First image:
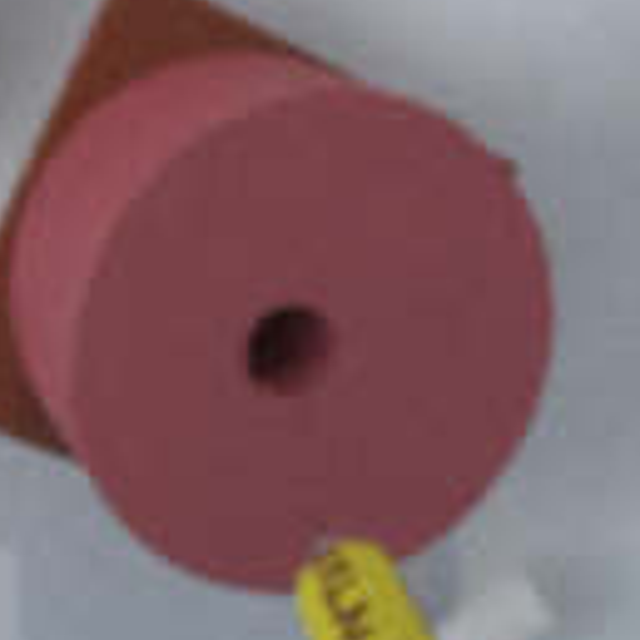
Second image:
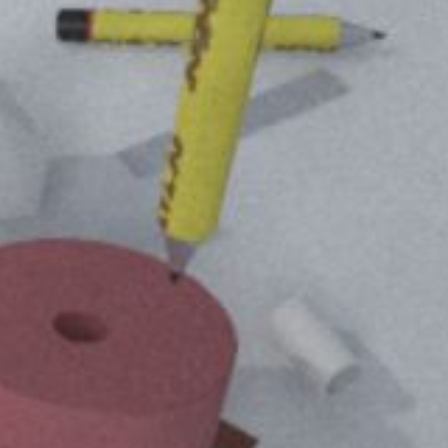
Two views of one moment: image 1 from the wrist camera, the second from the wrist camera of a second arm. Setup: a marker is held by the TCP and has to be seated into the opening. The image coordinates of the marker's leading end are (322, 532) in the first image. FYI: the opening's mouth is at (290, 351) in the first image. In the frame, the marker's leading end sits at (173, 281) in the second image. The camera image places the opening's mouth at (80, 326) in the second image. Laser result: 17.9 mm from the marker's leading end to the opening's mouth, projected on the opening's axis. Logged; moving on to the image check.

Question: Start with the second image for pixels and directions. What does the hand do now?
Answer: Tilt the marker's tail end 10° away from the viewer, pivoting on its leading end. Shift the marker 18.9 mm to the left and 1.6 mm away from the viewer. Then guide it straight in.

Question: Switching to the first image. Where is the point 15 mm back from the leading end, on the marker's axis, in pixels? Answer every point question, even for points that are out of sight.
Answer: (344, 581)

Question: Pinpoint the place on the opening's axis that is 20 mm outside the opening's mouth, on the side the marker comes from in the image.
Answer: (344, 398)

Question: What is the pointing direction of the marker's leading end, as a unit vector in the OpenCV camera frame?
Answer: [0.04, -0.31, 0.95]

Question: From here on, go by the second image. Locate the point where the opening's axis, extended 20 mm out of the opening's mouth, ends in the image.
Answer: (92, 254)

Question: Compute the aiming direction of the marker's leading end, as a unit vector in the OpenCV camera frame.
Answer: [-0.10, 0.71, 0.69]

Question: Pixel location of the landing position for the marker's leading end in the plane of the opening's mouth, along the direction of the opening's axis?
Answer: (159, 345)

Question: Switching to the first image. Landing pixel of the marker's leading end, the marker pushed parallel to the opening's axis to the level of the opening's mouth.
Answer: (276, 481)
